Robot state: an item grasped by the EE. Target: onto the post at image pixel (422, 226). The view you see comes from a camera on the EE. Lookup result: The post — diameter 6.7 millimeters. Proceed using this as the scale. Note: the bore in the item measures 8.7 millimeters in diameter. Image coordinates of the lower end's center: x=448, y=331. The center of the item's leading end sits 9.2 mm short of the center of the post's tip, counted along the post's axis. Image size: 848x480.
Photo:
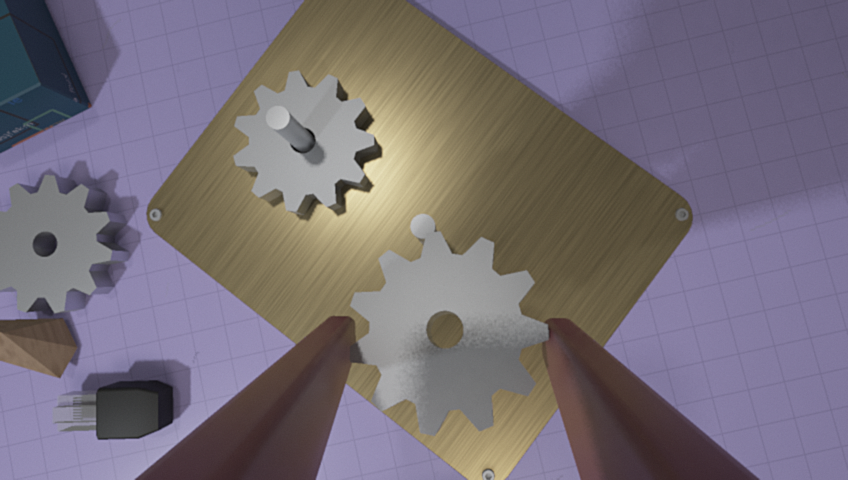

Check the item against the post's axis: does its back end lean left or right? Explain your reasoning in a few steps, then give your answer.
Lower end at x=448, y=331
10 mm back along its center line: x=444, y=329
If it were straight, that would be at x=448, y=336
The difference has a component of 3.8 px left
At about 4.34 px/mm, that's 3.8 / 4.34 = 0.9 mm
Its back end leans asin(0.9 / 10) = 5° that way, so its lower end points right
Answer: left
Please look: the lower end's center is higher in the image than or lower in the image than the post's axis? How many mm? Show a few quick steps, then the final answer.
Lower end at x=448, y=331, post at x=422, y=226
Gap along the axis ≈ 9.2 mm
Pushed straight on, it lands at x=448, y=327
Its miss has a component of 101.4 px down in the image
Scale that way ≈ 3.72 px/mm
Offset = 101.4 / 3.72 = 27.3 mm
Answer: lower, 27.3 mm
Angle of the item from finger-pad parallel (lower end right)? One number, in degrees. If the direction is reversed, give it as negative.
5
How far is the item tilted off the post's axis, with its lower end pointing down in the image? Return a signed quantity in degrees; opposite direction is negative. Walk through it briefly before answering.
Lower end at x=448, y=331
10 mm back along its center line: x=444, y=329
If it were straight, that would be at x=448, y=336
The difference has a component of 6.9 px up in the image
At about 4.37 px/mm, that's 6.9 / 4.37 = 1.6 mm
Its back end leans asin(1.6 / 10) = 9° that way, so its lower end points down in the image
Answer: 9
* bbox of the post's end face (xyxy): [410, 214, 435, 238]
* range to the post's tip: 14.0 cm
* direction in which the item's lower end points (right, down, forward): [0.13, 0.22, 0.97]
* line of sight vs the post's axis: 6°
